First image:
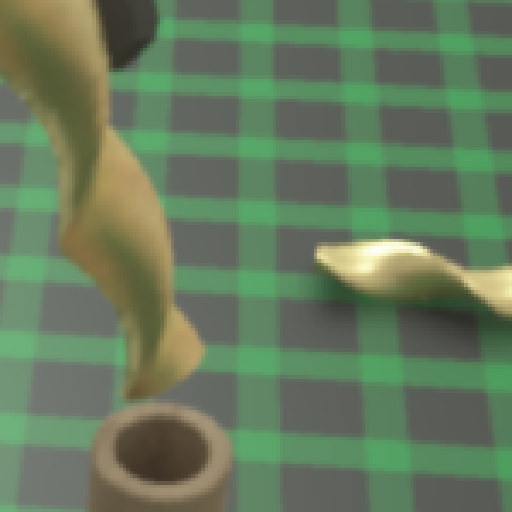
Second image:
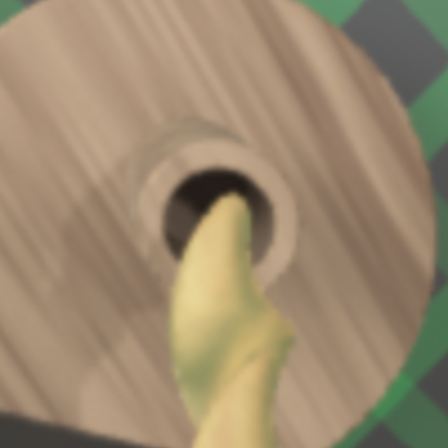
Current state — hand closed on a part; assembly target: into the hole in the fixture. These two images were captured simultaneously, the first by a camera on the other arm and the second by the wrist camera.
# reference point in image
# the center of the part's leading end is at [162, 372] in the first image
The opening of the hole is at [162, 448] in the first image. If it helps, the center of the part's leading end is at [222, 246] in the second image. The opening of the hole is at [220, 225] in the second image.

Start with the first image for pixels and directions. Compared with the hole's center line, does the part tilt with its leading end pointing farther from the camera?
yes
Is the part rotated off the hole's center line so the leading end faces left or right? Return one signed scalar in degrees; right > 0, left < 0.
16
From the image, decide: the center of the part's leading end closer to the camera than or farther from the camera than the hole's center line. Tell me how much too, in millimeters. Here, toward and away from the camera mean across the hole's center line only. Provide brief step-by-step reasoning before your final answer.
Leading end at [162, 372], hole at [162, 448]
Gap along the axis ≈ 11.2 mm
Pushed straight in, it lands at [154, 447]
Its miss has a component of 0.8 px farther from the camera
Scale that way ≈ 6.26 px/mm
Offset = 0.8 / 6.26 = 0.1 mm
Answer: farther, 0.1 mm
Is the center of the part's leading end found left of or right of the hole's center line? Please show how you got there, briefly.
Leading end at [162, 372], hole at [162, 448]
Gap along the axis ≈ 11.2 mm
Pushed straight in, it lands at [154, 447]
Its miss has a component of 8.1 px left
Scale that way ≈ 8.96 px/mm
Offset = 8.1 / 8.96 = 0.9 mm
Answer: left
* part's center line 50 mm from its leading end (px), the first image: [32, 19]
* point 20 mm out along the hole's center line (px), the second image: [241, 254]
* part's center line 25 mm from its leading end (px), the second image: [240, 407]
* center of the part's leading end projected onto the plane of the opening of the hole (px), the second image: [212, 231]
